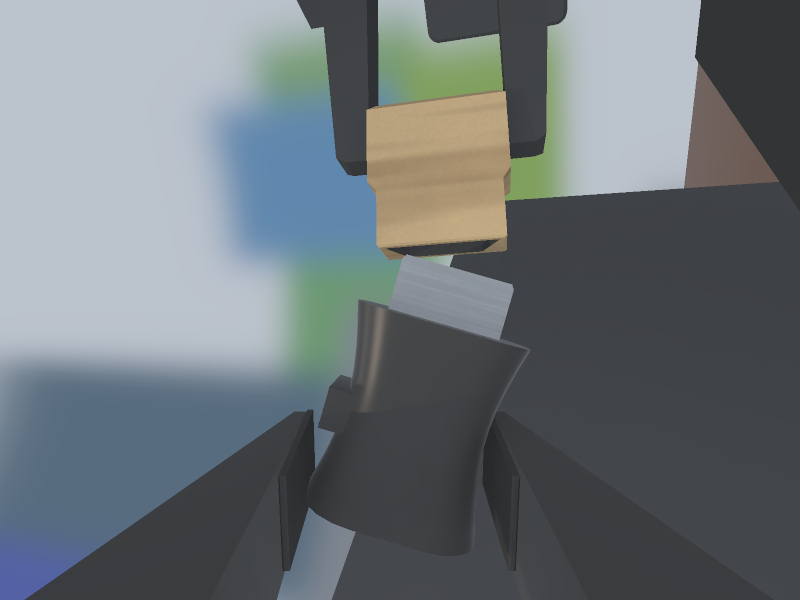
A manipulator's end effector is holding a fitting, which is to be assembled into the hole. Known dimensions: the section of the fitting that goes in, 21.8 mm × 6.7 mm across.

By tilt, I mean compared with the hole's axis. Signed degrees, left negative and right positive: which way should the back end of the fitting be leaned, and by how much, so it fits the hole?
+18.4°
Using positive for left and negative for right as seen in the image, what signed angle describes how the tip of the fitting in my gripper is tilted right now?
-18.4°
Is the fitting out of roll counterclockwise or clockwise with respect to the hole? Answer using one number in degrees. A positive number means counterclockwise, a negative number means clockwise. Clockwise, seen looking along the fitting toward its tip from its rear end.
-11.4
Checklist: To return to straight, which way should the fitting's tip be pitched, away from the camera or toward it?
The tip should be pitched 10.7° away from the camera.
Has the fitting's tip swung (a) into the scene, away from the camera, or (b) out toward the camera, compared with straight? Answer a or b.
b
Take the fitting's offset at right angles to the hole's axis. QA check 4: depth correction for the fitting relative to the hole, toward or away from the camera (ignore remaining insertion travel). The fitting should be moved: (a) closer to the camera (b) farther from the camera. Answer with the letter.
b
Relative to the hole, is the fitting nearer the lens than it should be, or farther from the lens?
Nearer
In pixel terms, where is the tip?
(457, 270)
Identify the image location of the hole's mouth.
(443, 249)
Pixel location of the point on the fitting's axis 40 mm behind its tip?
(401, 466)
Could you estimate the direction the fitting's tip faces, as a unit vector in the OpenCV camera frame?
[0.28, -0.96, -0.01]
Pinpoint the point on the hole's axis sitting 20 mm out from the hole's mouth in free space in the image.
(447, 349)
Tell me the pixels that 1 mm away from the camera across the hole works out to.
1.5
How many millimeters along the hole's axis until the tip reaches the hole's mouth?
5 mm
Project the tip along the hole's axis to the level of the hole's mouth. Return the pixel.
(456, 246)
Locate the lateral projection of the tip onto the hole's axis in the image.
(444, 272)
